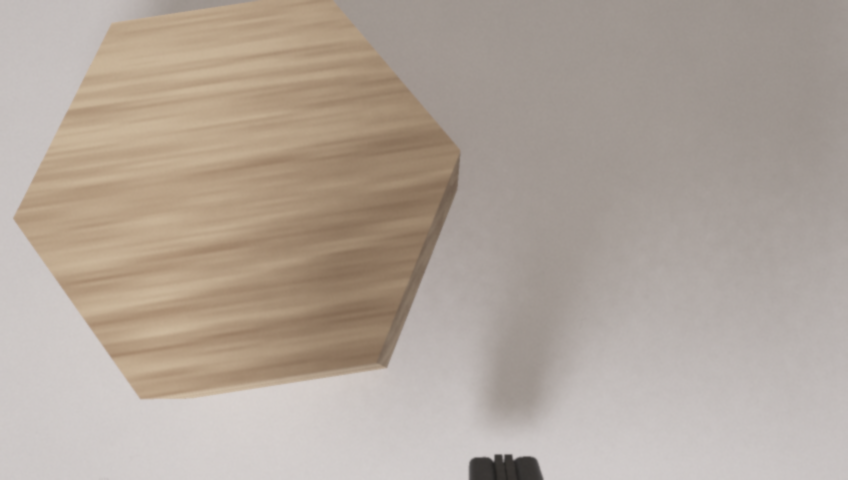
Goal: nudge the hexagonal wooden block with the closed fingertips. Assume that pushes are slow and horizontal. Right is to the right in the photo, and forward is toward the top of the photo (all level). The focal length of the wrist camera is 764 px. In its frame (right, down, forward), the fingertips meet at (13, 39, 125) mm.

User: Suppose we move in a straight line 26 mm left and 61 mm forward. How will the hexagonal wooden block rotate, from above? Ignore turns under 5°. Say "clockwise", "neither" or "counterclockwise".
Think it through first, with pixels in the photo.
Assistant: The push goes from (502, 475) to (353, 122).
In the photo, it goes mostly up.
The center of mass is at (255, 202).
The push's line passes right of the center of mass.
Pushing up, right of the center of mass, turns it counterclockwise.
Answer: counterclockwise

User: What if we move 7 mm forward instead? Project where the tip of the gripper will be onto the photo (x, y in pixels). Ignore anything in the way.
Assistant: (504, 431)
